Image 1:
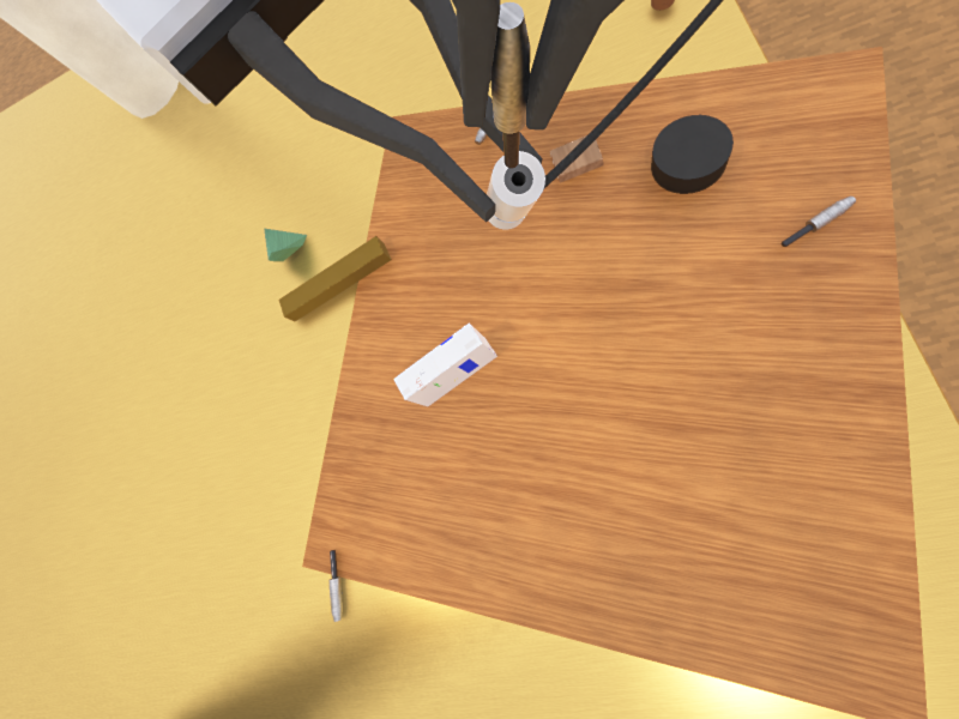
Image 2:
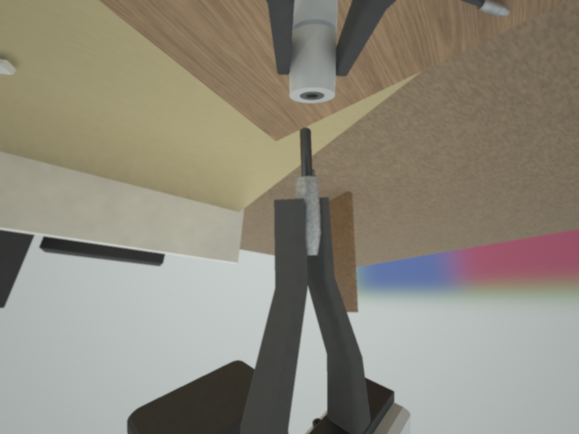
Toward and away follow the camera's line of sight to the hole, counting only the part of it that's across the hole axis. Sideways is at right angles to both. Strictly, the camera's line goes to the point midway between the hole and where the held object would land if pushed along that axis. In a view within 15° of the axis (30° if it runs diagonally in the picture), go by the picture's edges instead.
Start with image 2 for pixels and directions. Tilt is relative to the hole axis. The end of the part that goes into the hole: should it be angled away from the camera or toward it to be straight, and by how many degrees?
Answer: Toward the camera, 14.0°

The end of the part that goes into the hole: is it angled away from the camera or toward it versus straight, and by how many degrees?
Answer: Away from the camera, 14.0°

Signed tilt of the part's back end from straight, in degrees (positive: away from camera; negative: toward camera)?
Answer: -14.0°

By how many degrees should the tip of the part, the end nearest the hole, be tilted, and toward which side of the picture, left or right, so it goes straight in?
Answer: 3.0° to the right

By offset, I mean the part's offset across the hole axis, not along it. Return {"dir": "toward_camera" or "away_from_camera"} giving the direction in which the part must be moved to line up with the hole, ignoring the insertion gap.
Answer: {"dir": "away_from_camera"}

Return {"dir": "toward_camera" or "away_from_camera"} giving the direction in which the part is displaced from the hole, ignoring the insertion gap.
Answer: {"dir": "toward_camera"}

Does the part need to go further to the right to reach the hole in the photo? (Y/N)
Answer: Y
